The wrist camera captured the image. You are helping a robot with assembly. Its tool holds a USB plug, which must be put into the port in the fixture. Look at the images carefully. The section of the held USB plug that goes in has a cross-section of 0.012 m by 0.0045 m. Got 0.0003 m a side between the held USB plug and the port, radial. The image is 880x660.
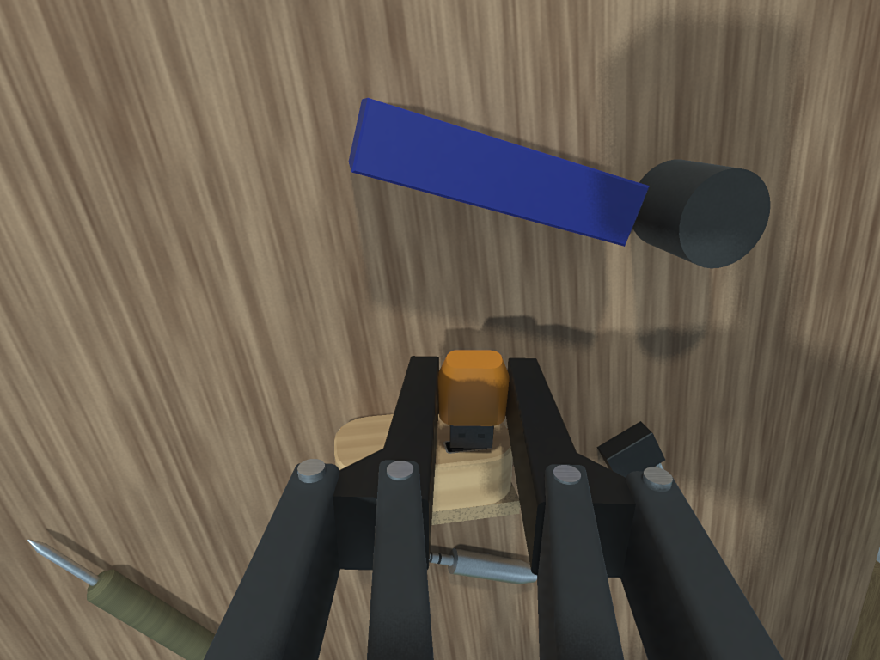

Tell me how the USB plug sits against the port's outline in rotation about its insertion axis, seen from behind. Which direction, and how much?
Clockwise, 12 degrees
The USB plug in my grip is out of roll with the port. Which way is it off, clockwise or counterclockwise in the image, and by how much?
Clockwise, by 12°.
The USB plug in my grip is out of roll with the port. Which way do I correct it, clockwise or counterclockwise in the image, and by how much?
Counterclockwise, by 12°.
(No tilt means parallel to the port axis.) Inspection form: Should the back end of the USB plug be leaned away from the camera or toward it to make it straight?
The back end should be leaned 17° away from the camera.
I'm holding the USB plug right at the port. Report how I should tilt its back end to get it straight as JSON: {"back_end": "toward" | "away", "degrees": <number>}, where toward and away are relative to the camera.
{"back_end": "away", "degrees": 17}
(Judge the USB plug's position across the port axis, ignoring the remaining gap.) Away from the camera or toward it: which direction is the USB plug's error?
Toward the camera.
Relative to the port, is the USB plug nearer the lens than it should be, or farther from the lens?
Nearer
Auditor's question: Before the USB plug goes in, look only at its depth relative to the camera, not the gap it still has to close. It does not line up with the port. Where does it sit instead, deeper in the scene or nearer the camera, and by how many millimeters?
Nearer the camera, 3.1 mm
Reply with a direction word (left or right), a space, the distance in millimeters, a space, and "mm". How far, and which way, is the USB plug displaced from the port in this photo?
right 0.9 mm
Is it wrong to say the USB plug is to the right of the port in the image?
No
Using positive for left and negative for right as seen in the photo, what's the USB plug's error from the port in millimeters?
-0.9 mm
